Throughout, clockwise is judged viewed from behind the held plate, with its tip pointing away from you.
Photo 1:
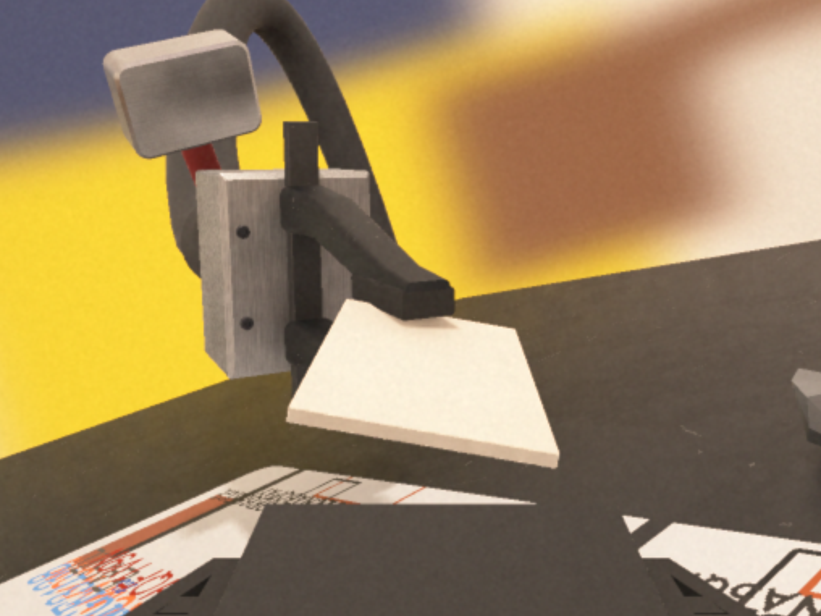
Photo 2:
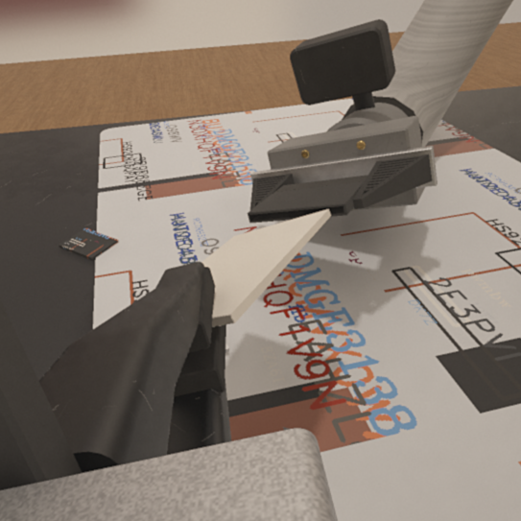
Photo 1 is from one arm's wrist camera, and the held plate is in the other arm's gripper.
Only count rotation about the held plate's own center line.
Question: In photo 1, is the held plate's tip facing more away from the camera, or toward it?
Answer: toward
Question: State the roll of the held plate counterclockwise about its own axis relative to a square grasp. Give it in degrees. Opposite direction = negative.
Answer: 10.5
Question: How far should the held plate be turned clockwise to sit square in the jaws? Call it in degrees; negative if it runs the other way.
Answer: 10.5
